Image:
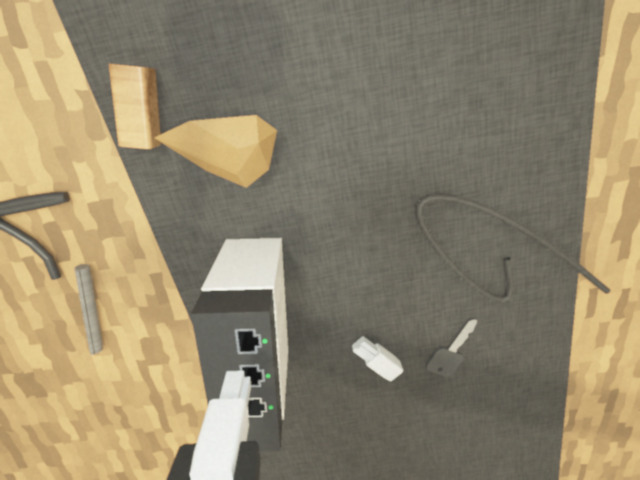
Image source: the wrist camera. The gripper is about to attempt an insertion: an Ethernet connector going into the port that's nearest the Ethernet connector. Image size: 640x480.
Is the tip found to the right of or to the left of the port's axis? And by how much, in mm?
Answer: Left, 0.2 mm
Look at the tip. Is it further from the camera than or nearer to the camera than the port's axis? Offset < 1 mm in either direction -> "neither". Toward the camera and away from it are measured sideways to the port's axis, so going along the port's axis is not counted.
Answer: neither
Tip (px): (236,381)
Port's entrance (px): (246,341)
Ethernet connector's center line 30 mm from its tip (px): (220,451)
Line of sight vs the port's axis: 40 deg
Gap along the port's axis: 25.2 mm
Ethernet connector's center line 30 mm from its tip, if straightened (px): (220,451)
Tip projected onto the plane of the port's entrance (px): (246,341)
